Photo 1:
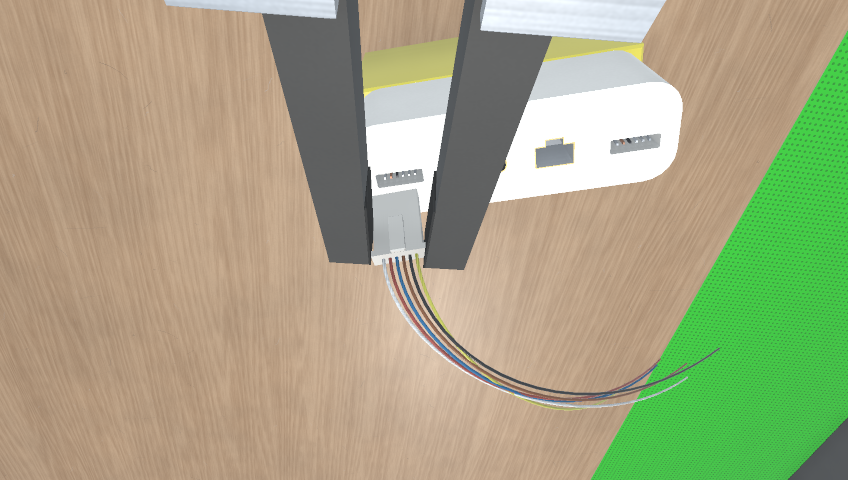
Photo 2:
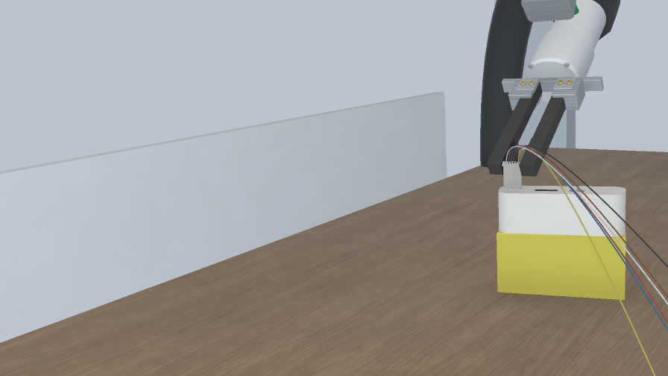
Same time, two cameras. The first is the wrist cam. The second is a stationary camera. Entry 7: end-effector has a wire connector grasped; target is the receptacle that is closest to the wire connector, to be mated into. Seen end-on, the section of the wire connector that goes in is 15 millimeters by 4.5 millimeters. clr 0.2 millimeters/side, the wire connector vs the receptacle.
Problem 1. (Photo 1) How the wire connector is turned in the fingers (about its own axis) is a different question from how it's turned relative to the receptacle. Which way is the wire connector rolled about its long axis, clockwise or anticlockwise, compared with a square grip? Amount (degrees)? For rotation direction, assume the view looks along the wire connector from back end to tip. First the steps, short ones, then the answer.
Across its tip, its midline runs from (372, 200) to (417, 192)
Square in the fingers, that would run from (371, 196) to (418, 195)
So it's rolled about 13° anticlockwise
Answer: 13° anticlockwise

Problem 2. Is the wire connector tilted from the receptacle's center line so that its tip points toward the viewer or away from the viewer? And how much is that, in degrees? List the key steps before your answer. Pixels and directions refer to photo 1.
Tip at (395, 196)
20 mm back along its center line: (399, 246)
If it were straight, that would be at (392, 230)
The difference has a component of 17.9 px away from the viewer
At about 2.77 px/mm, that's 17.9 / 2.77 = 6.5 mm
Its back end leans asin(6.5 / 20) = 19° that way, so its tip points toward the viewer
Answer: 19° toward

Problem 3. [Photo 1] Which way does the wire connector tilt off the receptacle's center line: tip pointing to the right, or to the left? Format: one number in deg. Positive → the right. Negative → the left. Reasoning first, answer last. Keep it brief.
Tip at (395, 196)
20 mm back along its center line: (399, 246)
If it were straight, that would be at (392, 230)
The difference has a component of 8.4 px to the right
At about 3.36 px/mm, that's 8.4 / 3.36 = 2.5 mm
Its back end leans asin(2.5 / 20) = 7° that way, so its tip points to the left
Answer: -7

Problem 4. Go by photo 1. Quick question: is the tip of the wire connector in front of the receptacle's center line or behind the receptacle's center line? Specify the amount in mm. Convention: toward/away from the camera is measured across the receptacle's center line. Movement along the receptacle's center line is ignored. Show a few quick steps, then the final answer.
Photo 1: tip at (395, 196), receptacle at (399, 178)
Photo 2: tip at (512, 187), receptacle at (516, 189)
Let g be the gap along the axis, d the offset away from photo 1's camera, and s the offset to the right in photo 1
s ≈ -1.0 mm
In photo 1 it looks 5.9 mm out along the axis: 0.46 g + 0.89 d + 0.01 s = 5.9
In photo 2 it looks 2.5 mm out along the axis: 0.98 g - 0.19 d - 0.08 s = 2.5
Solving: g = 3.4 mm, d = 4.9 mm
Answer: 4.9 mm behind
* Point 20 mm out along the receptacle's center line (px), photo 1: (397, 210)
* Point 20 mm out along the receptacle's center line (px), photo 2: (516, 167)
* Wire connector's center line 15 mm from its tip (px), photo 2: (512, 172)
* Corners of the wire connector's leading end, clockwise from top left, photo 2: (504, 185), (522, 186), (521, 188), (503, 188)
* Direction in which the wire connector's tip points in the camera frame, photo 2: [0.14, 0.85, 0.51]
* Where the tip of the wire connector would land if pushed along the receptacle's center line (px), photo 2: (513, 190)
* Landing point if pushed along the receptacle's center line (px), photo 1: (395, 191)
